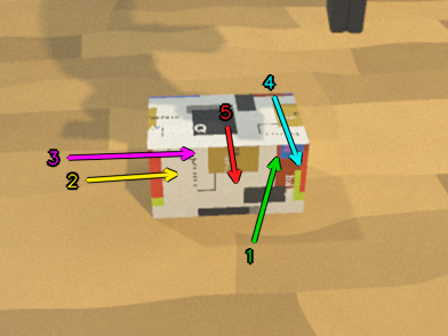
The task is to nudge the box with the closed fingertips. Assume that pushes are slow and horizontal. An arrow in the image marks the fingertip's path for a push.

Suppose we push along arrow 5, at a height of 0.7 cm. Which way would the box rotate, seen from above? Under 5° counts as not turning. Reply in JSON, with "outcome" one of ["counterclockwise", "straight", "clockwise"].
{"outcome": "clockwise"}
